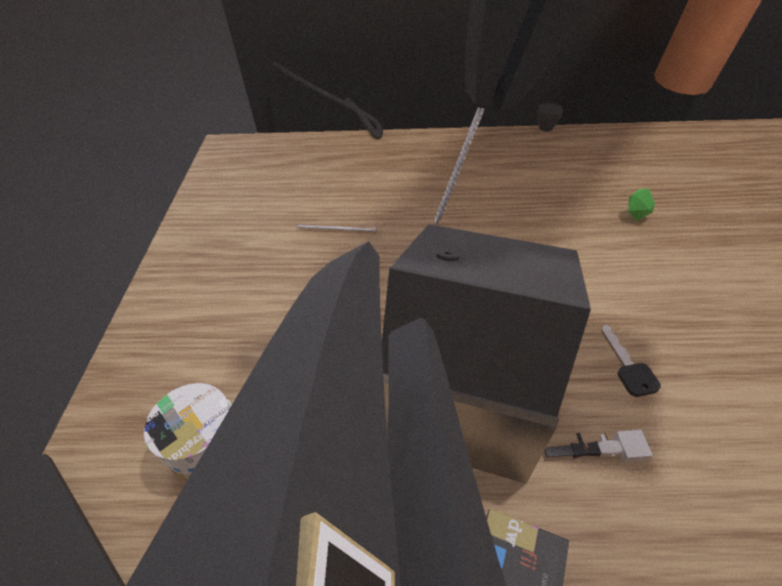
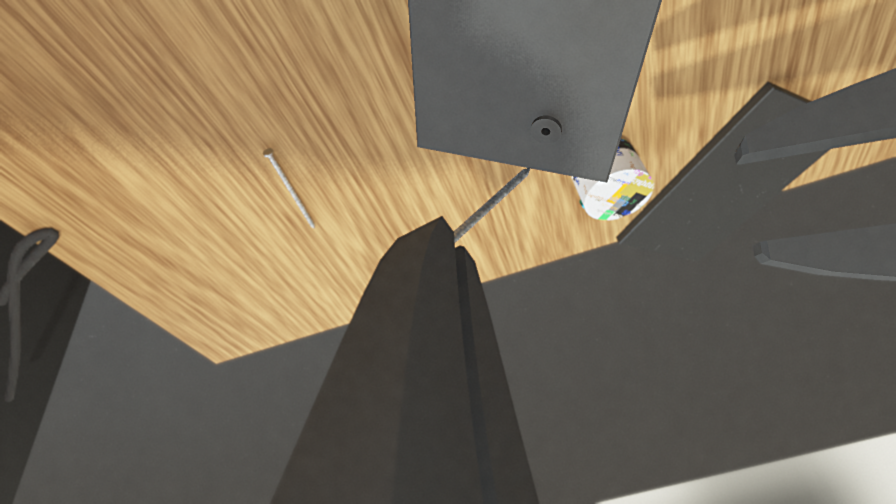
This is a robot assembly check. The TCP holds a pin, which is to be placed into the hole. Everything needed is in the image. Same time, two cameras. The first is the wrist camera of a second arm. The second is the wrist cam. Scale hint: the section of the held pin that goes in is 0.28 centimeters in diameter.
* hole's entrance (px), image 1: (448, 253)
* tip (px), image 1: (434, 226)
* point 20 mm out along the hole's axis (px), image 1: (454, 210)
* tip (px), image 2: (530, 167)
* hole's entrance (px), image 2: (545, 131)
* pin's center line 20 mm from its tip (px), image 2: (502, 193)
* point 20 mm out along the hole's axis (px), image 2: (534, 169)
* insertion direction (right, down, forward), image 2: [0.29, -0.73, 0.62]
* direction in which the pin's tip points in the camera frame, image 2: [0.55, -0.50, 0.66]
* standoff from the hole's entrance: 10.5 mm
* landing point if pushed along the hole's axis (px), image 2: (535, 148)
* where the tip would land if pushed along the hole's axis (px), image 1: (431, 248)
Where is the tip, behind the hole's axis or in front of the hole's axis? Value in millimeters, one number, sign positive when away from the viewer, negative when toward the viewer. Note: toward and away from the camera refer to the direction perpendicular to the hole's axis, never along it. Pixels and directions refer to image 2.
8.3
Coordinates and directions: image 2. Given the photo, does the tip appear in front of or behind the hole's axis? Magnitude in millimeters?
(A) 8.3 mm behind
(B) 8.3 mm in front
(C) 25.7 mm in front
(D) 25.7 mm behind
A
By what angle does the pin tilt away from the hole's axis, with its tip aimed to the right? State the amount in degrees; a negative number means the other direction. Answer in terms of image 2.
18
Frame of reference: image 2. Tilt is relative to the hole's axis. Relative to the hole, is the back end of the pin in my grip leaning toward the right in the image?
No
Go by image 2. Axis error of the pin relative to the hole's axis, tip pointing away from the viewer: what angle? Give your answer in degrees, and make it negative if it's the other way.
10
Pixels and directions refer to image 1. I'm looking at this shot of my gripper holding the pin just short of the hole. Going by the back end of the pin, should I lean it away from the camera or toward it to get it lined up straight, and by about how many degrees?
Toward the camera, 16°
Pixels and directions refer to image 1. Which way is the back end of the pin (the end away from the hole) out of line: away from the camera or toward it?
Away from the camera
